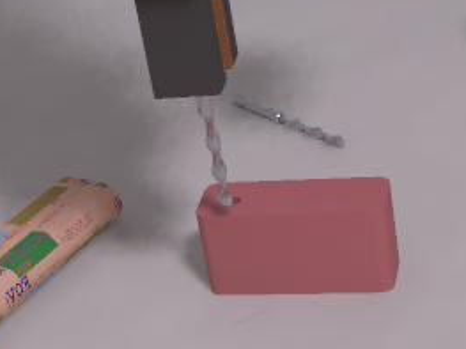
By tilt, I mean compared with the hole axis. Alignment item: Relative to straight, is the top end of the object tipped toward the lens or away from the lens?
The top end is tipped 13° toward the lens.

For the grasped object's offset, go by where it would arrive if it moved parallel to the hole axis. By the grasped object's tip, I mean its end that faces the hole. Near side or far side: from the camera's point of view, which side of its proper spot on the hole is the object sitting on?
Near side

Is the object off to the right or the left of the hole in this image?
The left
